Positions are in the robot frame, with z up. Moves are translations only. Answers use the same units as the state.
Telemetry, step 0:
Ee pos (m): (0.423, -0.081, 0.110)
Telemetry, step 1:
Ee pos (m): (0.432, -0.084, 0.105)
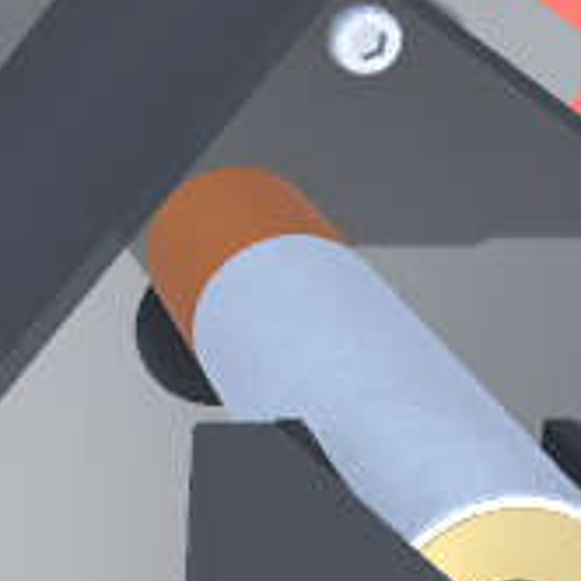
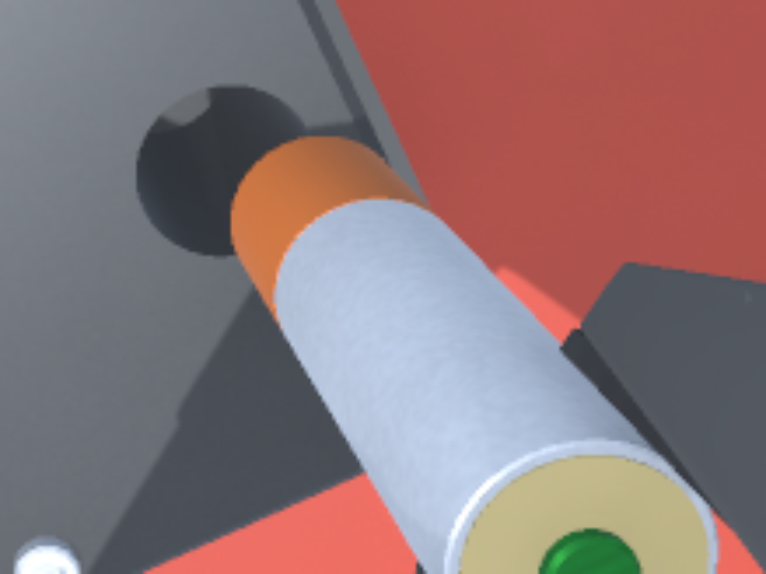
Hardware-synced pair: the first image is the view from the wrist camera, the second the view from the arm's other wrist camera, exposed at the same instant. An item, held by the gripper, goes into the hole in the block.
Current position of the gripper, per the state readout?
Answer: (0.432, -0.084, 0.105)
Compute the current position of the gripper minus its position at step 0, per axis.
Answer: (0.009, -0.003, -0.005)
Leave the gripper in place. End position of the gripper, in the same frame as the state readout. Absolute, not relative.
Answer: (0.432, -0.084, 0.105)
